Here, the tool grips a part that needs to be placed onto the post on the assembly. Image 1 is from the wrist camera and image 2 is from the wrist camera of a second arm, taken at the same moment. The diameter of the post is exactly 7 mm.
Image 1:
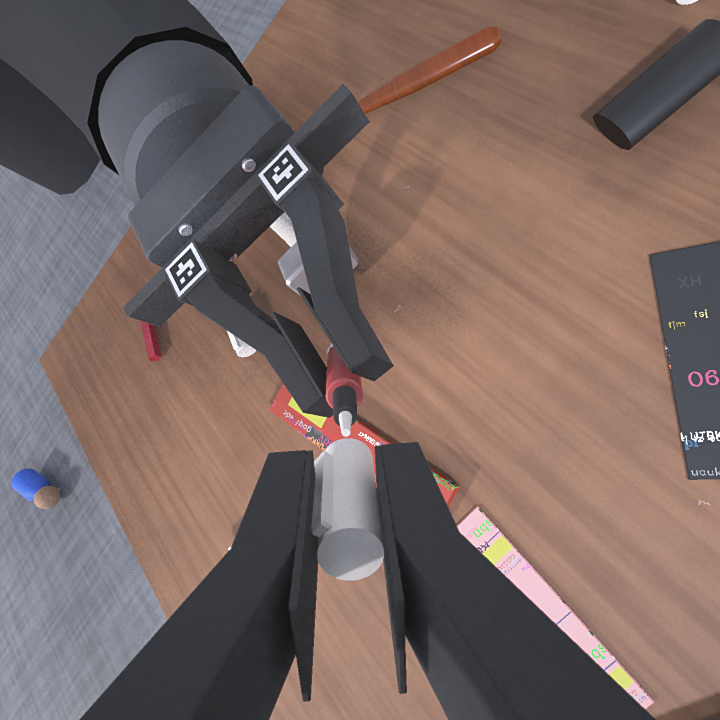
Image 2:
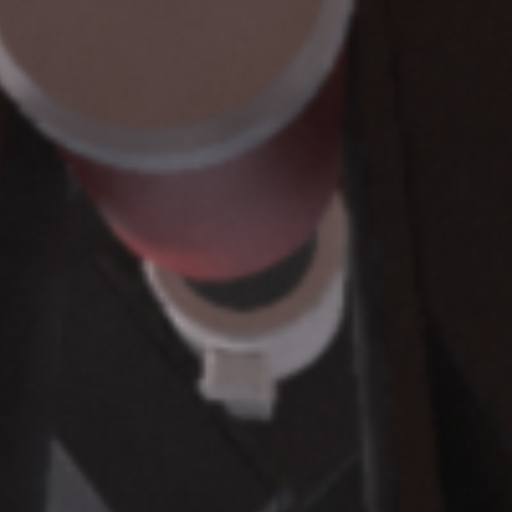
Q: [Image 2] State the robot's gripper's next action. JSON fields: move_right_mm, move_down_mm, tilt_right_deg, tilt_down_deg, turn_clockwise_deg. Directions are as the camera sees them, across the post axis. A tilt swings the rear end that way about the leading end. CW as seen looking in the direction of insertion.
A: {"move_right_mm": 0.1, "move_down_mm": 0.2, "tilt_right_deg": 0, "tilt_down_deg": 0, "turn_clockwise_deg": 0}
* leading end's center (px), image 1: (347, 459)
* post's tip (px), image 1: (346, 432)
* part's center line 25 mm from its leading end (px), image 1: (350, 537)
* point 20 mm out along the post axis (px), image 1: (348, 480)
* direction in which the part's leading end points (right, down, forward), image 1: [-0.04, -0.36, 0.93]
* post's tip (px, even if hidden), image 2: (236, 208)
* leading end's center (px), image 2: (243, 231)
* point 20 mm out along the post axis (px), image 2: (249, 253)
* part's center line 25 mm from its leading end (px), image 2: (256, 281)
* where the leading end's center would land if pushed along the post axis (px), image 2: (235, 204)
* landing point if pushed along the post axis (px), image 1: (346, 433)
